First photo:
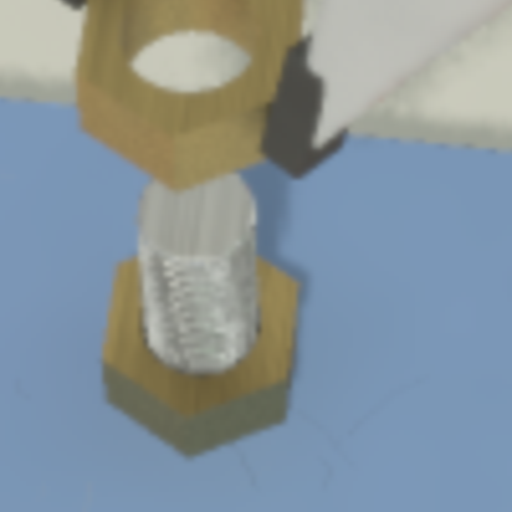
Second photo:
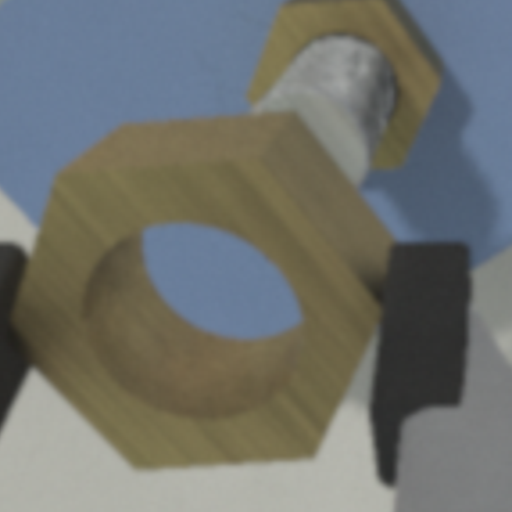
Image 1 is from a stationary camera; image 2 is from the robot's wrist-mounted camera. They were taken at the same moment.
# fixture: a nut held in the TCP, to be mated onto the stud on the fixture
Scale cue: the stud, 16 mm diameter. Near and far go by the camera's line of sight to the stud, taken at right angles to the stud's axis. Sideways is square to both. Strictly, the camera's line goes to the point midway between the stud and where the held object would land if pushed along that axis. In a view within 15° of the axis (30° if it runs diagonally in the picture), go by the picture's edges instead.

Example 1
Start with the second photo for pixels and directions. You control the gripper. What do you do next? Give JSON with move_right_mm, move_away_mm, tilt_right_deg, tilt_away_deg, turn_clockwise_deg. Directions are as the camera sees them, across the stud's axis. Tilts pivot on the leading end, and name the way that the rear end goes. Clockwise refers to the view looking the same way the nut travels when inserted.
{"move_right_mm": 0.3, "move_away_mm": -0.2, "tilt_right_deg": 0, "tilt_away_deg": 0, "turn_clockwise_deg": 0}
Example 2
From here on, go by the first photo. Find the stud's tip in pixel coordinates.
(195, 210)
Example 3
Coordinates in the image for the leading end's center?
(192, 89)
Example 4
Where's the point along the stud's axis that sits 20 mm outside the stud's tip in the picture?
(192, 132)
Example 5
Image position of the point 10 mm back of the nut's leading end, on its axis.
(190, 47)
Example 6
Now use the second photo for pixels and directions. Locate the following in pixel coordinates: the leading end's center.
(237, 255)
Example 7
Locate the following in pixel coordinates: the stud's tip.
(304, 152)
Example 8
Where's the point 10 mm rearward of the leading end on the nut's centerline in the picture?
(206, 305)
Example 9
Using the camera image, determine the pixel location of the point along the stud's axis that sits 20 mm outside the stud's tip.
(268, 212)
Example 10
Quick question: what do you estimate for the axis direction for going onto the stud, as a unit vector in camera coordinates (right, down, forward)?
[0.00, -0.40, 0.92]
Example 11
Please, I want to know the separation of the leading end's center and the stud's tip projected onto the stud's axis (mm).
30.9 mm
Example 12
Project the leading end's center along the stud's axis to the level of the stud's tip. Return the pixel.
(301, 152)
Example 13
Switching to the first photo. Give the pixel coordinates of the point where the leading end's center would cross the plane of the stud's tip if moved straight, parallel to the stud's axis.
(197, 212)
